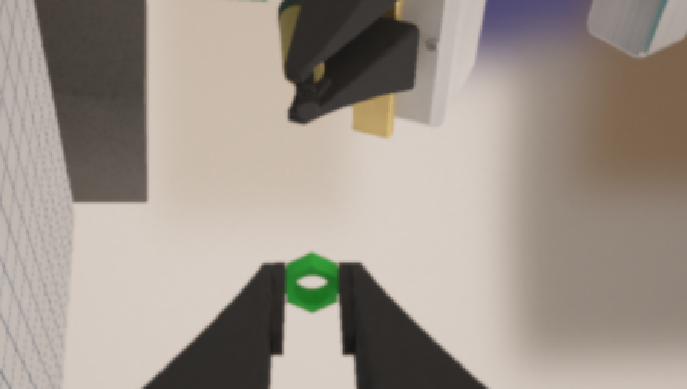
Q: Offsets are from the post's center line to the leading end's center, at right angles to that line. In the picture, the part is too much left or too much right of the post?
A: Too much left
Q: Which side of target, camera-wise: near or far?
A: Near.
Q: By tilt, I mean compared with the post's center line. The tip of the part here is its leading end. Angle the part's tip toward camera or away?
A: toward
